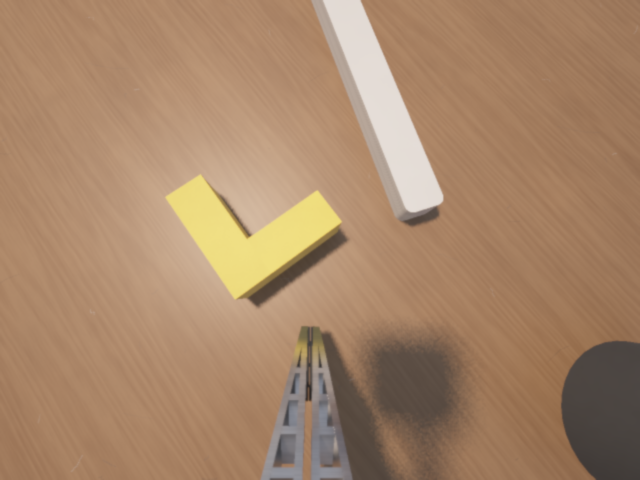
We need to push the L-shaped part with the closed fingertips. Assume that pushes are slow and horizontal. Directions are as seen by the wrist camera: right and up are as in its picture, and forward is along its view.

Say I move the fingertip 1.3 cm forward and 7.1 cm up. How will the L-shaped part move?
It slides, and turns counterclockwise by about 25° (seen from above).

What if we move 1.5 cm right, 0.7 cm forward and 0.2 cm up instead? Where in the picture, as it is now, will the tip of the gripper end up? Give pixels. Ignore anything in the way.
[337, 327]

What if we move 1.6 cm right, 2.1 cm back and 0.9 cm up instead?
[344, 331]

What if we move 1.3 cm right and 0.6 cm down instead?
[333, 346]
